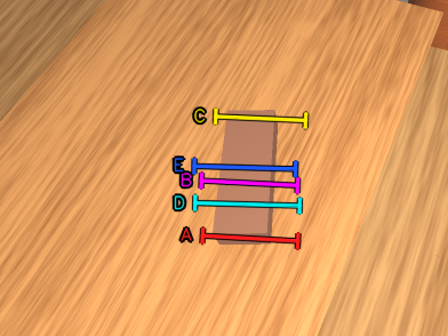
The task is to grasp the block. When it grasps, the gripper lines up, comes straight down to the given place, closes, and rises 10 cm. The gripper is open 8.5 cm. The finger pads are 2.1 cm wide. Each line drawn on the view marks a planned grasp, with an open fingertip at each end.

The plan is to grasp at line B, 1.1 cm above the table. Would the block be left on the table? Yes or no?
No
